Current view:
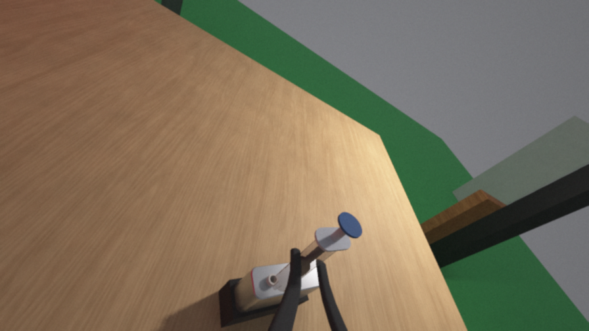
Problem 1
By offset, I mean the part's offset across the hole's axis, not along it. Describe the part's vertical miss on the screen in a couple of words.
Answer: Too far down

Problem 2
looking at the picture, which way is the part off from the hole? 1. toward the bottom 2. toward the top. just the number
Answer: 1

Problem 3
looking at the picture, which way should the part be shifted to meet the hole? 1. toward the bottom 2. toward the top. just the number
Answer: 2

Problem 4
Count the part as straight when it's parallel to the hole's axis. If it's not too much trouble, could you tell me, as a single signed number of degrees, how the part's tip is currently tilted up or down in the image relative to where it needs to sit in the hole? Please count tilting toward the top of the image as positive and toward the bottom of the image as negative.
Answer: -3°

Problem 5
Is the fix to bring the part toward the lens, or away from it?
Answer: Away from the lens, 4.8 mm.

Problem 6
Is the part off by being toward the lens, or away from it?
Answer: Toward the lens, 4.8 mm.
